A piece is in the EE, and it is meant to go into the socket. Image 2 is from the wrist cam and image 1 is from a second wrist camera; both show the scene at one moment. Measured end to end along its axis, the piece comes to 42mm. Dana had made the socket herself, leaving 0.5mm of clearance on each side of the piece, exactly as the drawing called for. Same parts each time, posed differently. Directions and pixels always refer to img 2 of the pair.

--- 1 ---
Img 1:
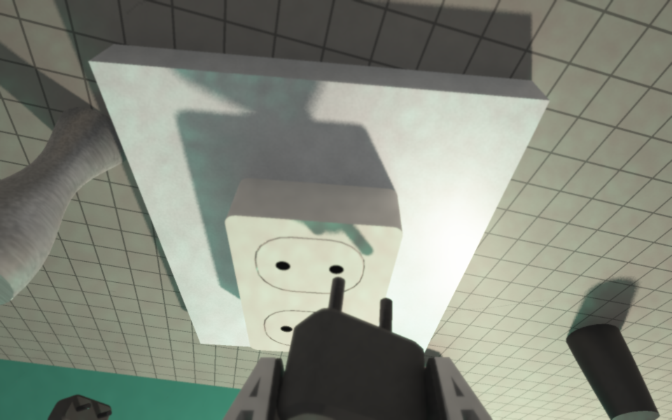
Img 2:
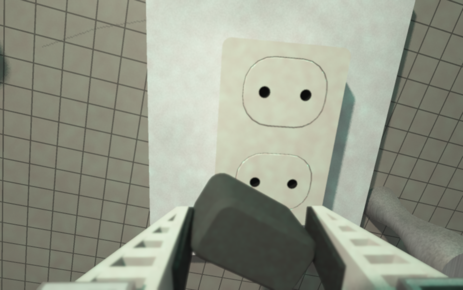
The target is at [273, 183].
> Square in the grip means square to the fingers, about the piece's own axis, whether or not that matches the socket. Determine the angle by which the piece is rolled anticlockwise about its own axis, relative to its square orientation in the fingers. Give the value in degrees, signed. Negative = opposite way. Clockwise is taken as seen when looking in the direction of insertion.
-31.4

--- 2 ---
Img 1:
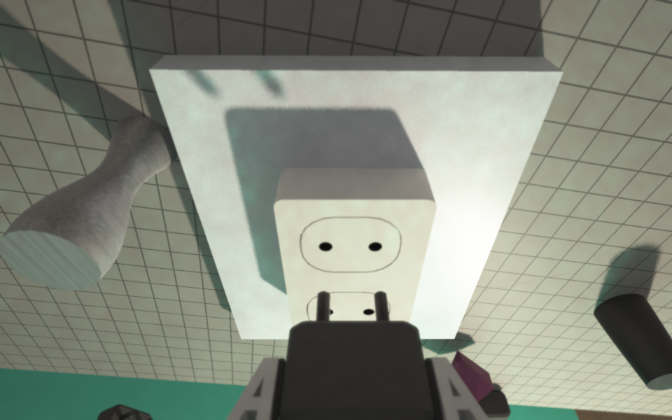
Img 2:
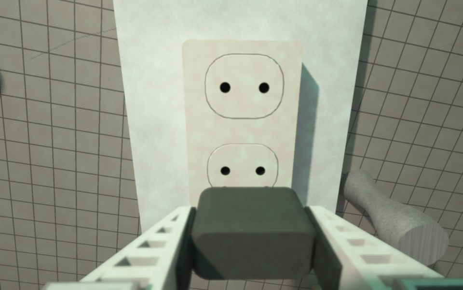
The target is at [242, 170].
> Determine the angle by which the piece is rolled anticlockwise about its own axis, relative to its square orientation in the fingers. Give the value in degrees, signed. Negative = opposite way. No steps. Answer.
0.0

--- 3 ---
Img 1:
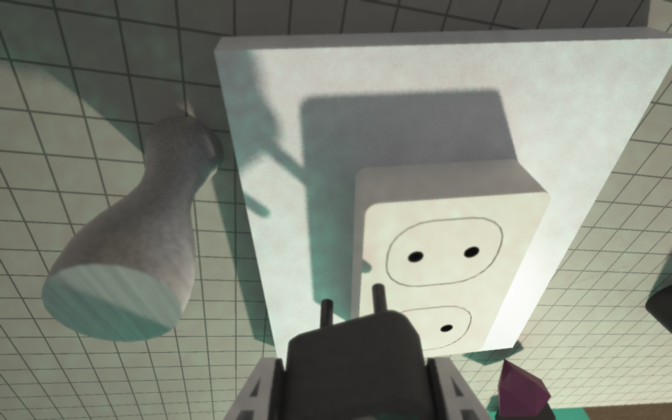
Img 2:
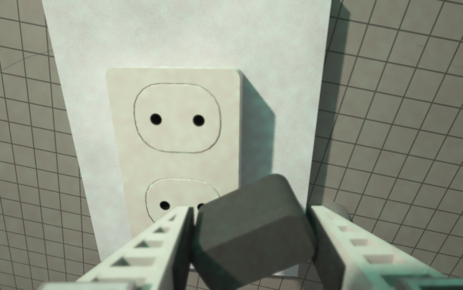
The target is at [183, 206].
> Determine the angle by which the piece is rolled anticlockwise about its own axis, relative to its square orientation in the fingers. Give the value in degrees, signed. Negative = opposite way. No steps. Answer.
+26.7

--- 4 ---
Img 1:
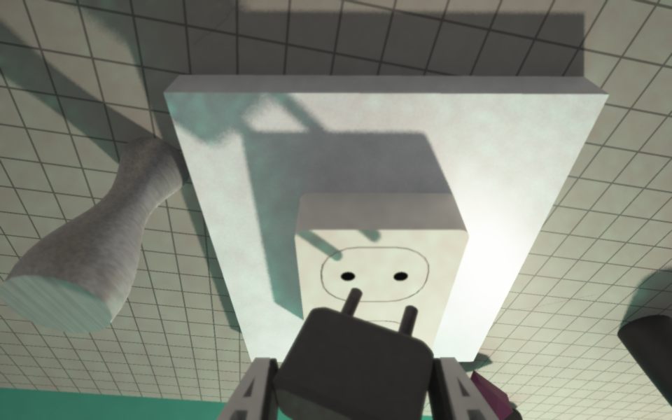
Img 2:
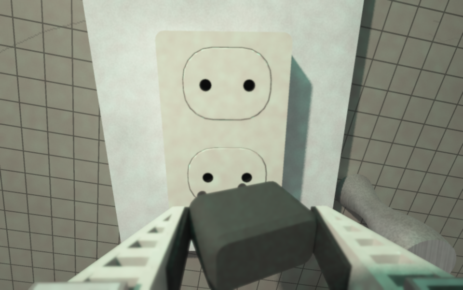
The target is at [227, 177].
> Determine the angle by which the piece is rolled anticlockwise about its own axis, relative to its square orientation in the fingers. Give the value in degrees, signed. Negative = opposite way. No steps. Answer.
-0.3

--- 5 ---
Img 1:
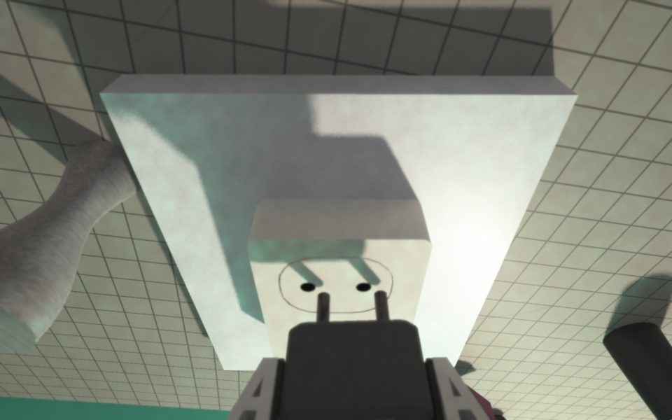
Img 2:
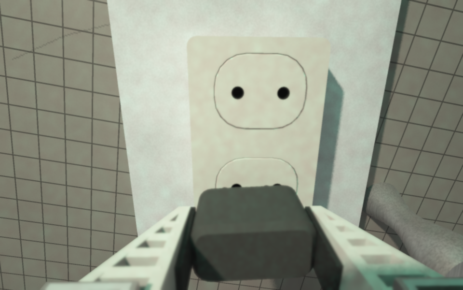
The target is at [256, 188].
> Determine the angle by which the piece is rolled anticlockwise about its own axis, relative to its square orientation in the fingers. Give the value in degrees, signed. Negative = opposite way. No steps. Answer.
+2.8

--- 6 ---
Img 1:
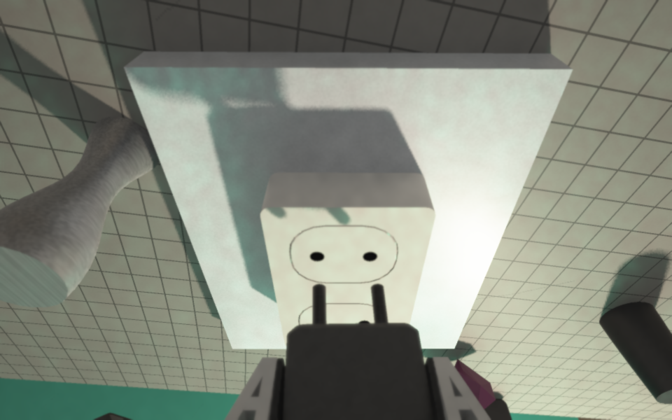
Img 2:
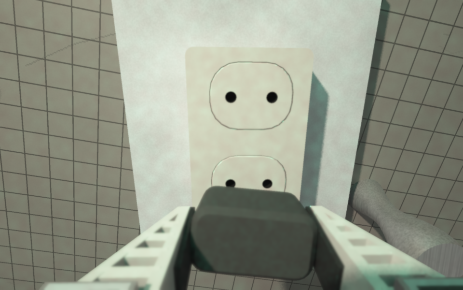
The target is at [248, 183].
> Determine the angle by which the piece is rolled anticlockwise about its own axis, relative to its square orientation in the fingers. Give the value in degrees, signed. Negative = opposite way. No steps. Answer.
-4.8
